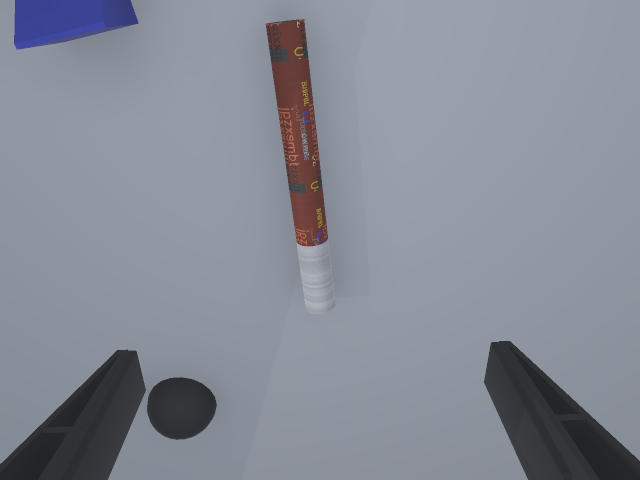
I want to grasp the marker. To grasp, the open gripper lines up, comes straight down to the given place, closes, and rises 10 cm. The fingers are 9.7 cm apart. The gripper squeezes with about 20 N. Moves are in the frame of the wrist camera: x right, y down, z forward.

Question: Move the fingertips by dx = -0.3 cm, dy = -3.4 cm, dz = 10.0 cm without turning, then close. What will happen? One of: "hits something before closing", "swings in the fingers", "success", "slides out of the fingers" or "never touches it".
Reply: slides out of the fingers
